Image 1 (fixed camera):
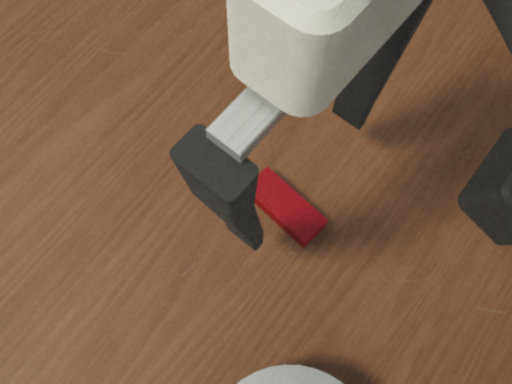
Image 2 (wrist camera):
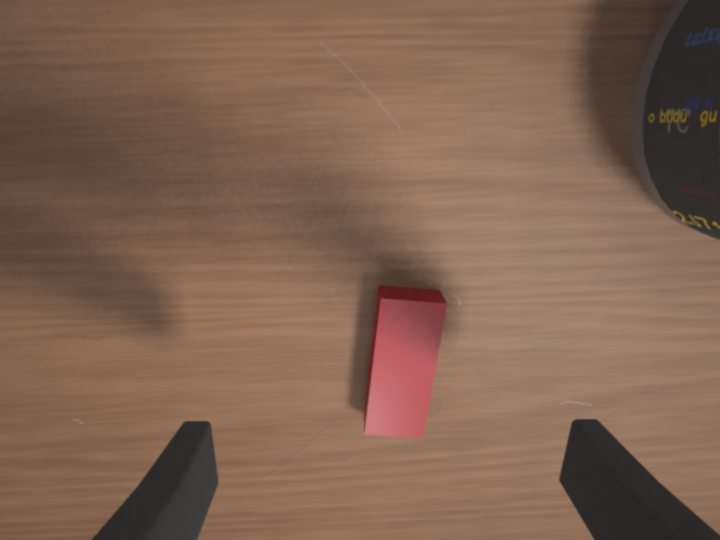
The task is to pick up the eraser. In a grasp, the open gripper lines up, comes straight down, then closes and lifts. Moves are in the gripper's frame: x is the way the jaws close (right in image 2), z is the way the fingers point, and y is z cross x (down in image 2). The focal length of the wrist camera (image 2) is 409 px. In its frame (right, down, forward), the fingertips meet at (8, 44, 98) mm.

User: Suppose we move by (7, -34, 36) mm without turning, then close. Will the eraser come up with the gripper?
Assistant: No.
